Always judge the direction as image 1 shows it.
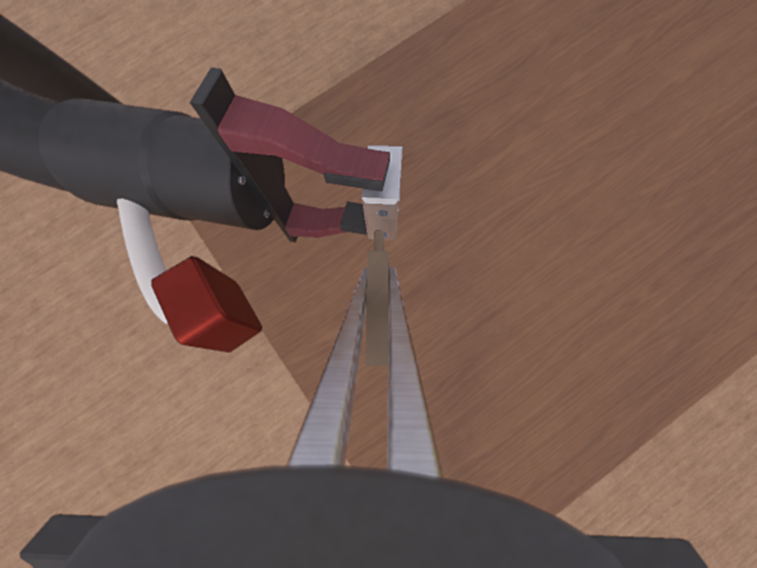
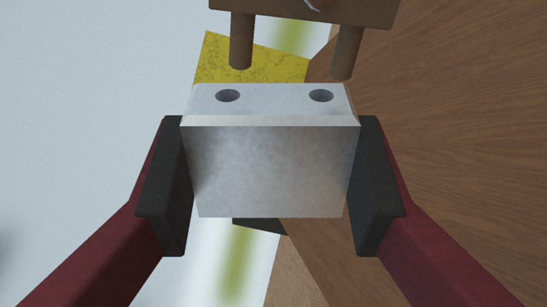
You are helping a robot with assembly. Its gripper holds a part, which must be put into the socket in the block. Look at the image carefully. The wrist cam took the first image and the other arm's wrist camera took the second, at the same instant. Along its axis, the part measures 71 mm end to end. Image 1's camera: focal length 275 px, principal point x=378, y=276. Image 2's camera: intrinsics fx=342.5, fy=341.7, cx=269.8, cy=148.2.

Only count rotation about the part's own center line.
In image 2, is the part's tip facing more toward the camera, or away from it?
Away
